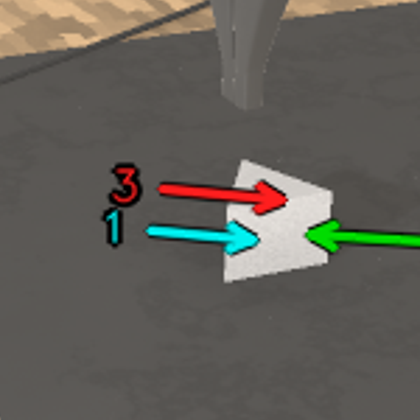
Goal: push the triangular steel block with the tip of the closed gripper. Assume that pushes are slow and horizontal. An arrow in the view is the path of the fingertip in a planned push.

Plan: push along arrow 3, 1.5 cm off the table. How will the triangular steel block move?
It slides, and turns clockwise by about 50° (seen from above).
